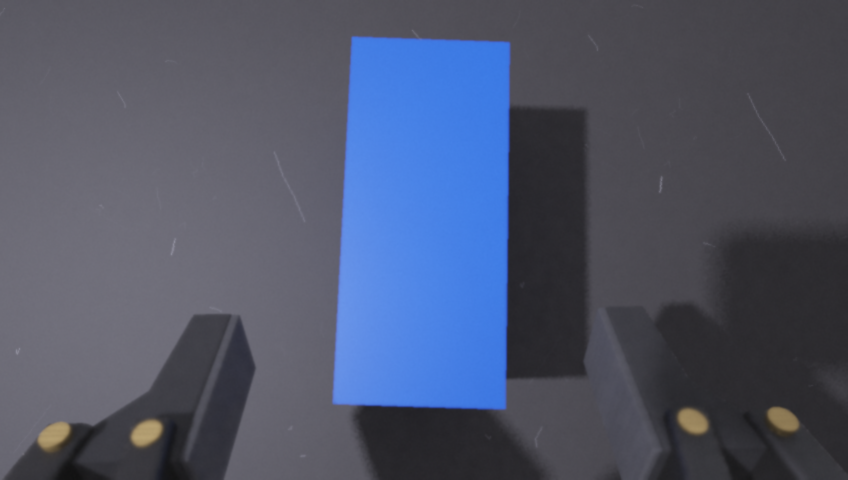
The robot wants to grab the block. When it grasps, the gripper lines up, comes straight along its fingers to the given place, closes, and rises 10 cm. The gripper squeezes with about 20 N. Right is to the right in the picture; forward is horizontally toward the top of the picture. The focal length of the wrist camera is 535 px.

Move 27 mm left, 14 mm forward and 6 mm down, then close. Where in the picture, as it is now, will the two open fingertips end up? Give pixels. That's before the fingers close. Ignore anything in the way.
(142, 280) and (464, 274)

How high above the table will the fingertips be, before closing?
47 mm

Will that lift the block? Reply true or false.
false

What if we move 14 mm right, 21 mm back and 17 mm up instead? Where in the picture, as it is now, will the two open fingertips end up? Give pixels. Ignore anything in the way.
(292, 461) and (701, 453)
